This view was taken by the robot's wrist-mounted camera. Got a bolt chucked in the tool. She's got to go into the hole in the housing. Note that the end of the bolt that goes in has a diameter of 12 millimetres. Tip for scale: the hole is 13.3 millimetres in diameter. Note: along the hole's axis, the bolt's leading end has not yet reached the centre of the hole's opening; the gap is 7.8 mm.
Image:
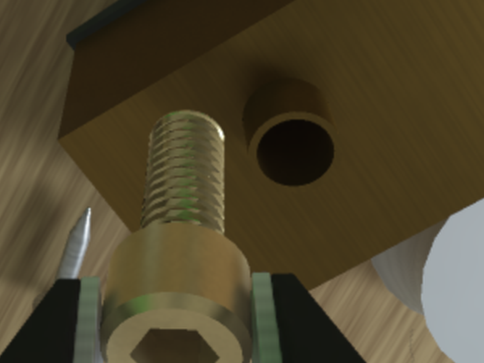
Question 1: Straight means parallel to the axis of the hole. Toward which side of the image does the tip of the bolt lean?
Right
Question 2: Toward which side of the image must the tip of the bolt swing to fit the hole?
Left
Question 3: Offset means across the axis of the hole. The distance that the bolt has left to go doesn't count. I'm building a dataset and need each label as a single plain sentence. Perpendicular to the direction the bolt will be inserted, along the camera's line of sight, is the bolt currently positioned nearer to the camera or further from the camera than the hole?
It is positioned nearer to the camera.
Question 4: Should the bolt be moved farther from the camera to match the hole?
Yes
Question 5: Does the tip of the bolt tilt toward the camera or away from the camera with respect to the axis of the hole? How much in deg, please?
6.9° toward
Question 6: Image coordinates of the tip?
(187, 137)
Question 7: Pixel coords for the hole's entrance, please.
(295, 153)
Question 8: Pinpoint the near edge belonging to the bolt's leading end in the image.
(181, 108)
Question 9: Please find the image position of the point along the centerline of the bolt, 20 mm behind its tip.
(181, 240)
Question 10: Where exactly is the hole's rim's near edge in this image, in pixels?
(291, 119)
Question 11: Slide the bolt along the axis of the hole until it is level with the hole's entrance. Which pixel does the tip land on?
(185, 109)
